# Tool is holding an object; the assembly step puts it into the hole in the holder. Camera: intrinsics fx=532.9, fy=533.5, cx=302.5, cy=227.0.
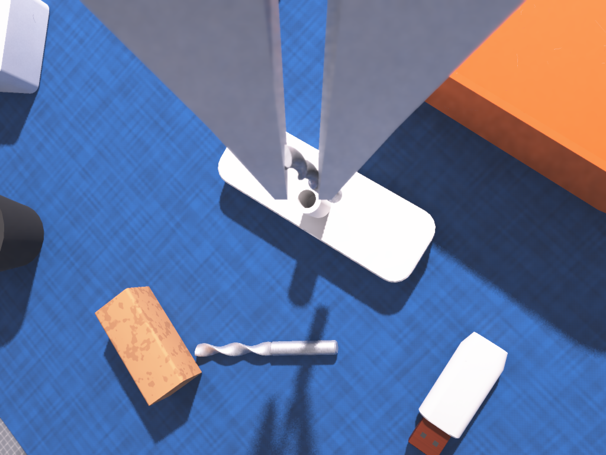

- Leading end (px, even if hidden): (334, 195)
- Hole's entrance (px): (306, 198)
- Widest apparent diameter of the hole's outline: 19 px
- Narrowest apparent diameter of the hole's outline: 18 px
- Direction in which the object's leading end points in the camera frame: [0.24, 0.09, 0.97]
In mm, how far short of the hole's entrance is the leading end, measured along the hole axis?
Unclear from nearly end-on: about 0 to 21 mm. A look from the side would help.
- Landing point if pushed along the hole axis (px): (337, 197)
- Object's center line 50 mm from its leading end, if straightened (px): (300, 170)
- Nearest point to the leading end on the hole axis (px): (302, 196)
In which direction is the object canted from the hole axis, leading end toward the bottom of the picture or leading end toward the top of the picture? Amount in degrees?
Down, 1°
